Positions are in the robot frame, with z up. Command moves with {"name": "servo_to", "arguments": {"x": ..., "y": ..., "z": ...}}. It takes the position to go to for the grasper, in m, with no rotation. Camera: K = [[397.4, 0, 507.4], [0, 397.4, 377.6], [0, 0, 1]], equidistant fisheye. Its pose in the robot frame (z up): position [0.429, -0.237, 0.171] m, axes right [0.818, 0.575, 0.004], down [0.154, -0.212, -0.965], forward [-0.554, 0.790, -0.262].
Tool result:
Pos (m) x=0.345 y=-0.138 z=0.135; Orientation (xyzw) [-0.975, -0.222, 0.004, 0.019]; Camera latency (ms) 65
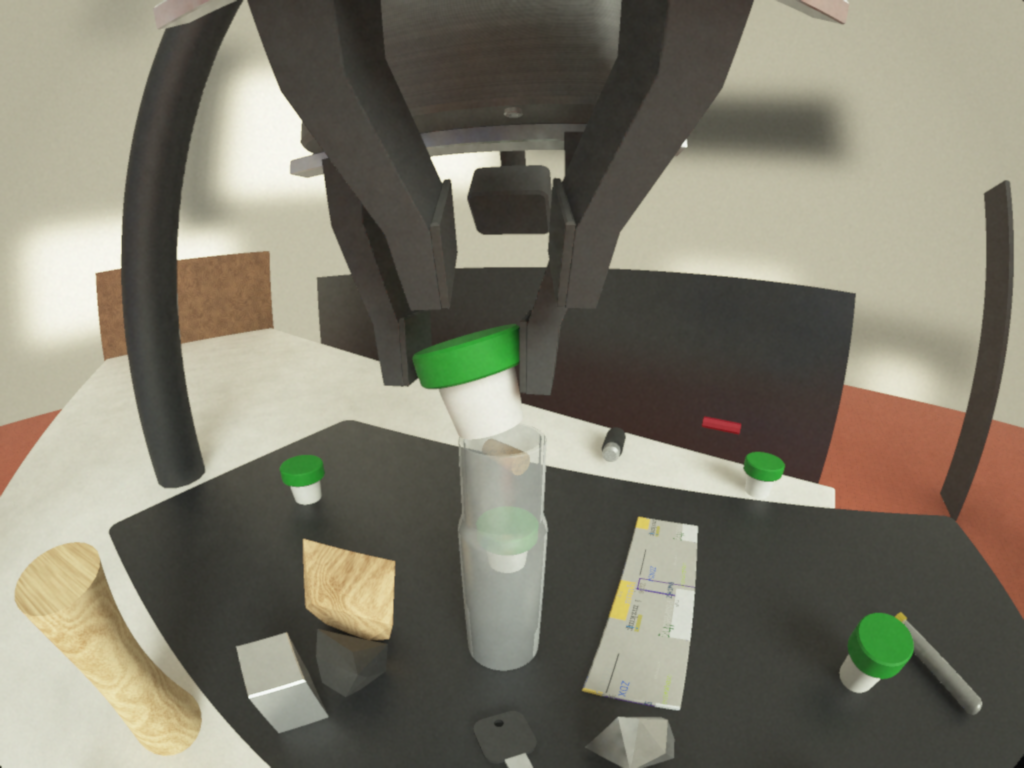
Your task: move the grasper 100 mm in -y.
{"name": "servo_to", "arguments": {"x": 0.345, "y": -0.238, "z": 0.135}}
